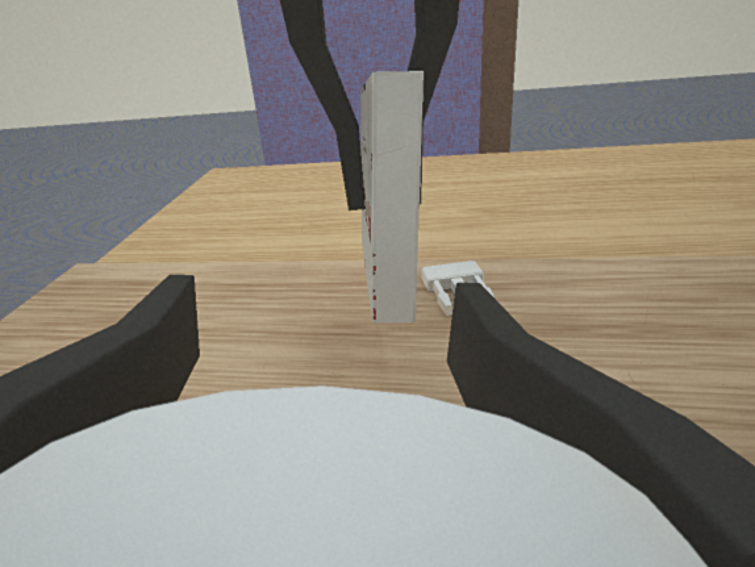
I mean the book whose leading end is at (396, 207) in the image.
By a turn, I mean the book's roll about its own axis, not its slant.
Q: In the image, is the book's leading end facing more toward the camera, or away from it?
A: toward
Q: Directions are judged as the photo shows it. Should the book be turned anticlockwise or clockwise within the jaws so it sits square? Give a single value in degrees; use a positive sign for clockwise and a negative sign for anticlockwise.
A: -4.6
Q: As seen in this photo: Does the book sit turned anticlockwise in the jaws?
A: no
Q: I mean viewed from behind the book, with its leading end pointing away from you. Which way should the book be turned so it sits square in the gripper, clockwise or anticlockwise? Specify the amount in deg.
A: clockwise, 4.6°
